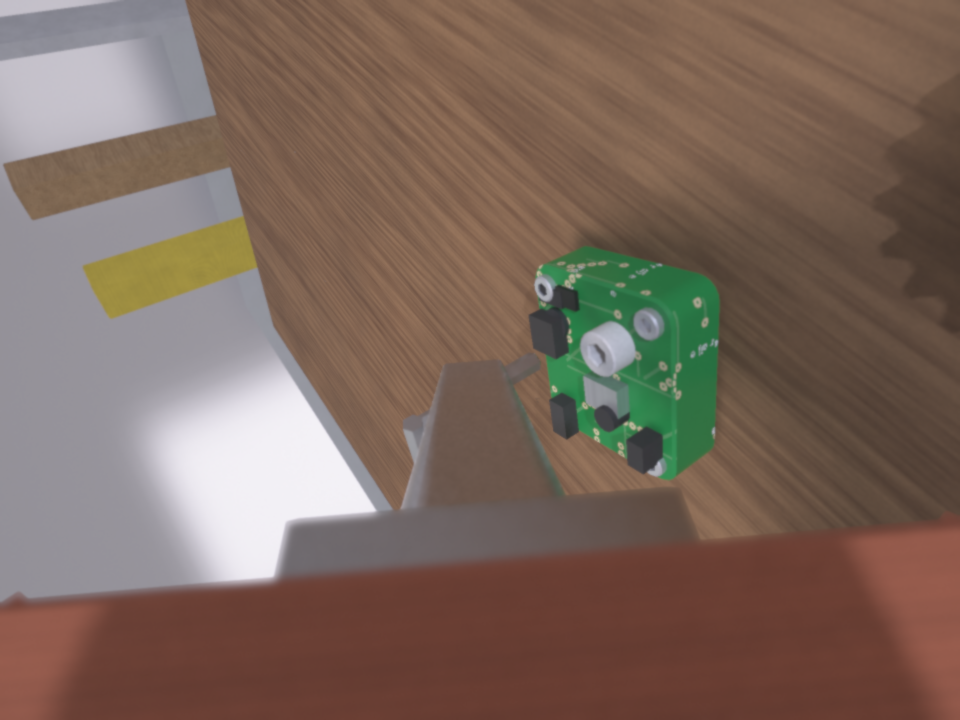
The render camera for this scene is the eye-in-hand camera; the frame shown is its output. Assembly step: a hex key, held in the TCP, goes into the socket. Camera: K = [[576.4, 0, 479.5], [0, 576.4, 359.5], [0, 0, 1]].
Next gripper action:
Swing the hex key's back end 6° to the near side, pivoting on its tip. Turn it 13° counterclockwise, as seen from its back end. Shift the hex key 5 mm toward the bottom of the picture and 3 mm to the near side. Then guide it straight in.
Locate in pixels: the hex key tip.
(535,360)
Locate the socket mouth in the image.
(596,355)
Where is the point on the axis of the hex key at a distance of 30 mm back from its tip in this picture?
(415,429)
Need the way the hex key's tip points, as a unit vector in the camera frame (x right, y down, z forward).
[0.82, -0.46, 0.34]
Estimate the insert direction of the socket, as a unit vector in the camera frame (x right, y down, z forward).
[0.81, -0.41, 0.43]
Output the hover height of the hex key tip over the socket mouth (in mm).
12 mm
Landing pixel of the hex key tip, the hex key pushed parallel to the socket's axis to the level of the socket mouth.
(577,337)
